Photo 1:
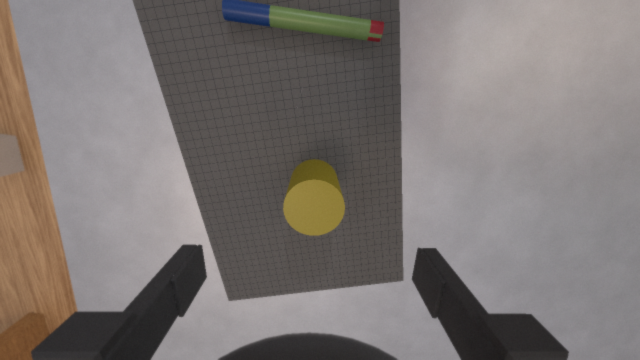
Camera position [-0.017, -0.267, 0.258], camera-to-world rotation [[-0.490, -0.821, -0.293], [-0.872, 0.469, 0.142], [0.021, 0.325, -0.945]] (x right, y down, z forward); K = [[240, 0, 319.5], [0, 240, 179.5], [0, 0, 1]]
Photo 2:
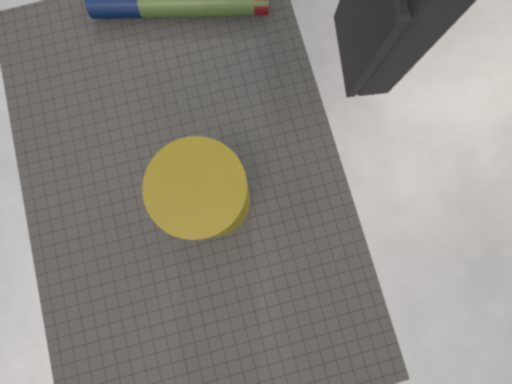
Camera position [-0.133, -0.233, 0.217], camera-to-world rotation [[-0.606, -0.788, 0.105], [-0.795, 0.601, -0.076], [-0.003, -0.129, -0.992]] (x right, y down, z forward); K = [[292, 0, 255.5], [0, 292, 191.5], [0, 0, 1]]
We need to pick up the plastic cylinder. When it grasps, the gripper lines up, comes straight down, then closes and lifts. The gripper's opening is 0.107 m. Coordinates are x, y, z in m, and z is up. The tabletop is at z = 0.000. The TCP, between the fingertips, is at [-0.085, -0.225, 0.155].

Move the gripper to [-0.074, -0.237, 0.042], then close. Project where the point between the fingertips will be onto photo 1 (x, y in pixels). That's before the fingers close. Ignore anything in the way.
[317, 170]

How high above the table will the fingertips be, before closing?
0.042 m

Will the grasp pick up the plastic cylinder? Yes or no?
No

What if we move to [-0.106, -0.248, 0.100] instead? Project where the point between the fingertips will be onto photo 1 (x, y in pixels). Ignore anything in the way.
[352, 221]

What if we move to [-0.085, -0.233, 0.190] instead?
[328, 313]

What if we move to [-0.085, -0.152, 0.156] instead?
[196, 317]

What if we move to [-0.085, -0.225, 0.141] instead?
[311, 245]

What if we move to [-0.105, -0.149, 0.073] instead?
[250, 254]

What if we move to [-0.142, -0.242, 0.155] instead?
[385, 321]

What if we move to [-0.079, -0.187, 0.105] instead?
[261, 232]

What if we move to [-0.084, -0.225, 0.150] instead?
[310, 254]
